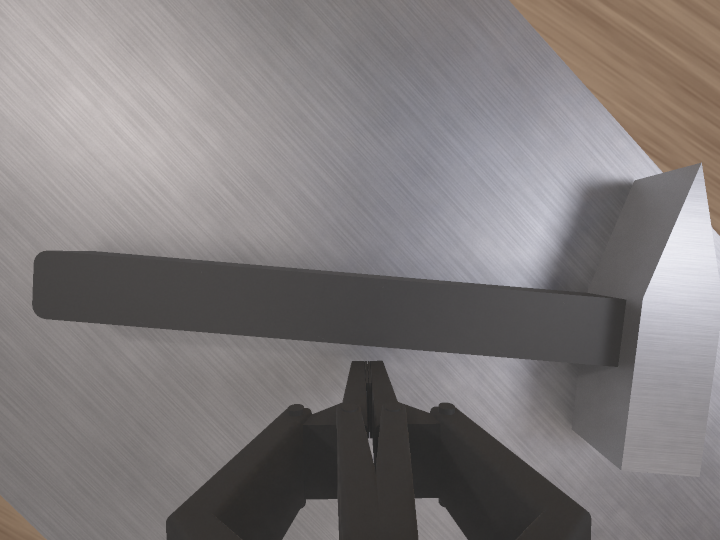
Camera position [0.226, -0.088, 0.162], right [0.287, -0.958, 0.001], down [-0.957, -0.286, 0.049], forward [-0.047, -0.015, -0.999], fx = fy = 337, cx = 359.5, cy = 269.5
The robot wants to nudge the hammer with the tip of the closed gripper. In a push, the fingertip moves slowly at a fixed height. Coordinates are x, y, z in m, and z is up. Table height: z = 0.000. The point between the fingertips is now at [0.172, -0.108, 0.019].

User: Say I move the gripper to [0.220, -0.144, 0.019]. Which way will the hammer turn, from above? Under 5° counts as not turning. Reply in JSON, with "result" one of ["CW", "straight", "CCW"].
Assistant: {"result": "CW"}

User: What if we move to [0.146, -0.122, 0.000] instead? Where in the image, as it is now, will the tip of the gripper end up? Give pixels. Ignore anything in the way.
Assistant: [378, 428]

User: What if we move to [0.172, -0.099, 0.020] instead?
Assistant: [348, 379]

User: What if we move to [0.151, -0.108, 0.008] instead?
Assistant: [353, 418]

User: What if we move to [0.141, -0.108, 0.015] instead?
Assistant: [347, 447]

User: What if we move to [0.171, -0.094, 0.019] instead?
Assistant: [334, 378]

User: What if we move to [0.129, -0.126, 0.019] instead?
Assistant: [379, 490]

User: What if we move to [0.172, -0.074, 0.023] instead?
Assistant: [289, 365]
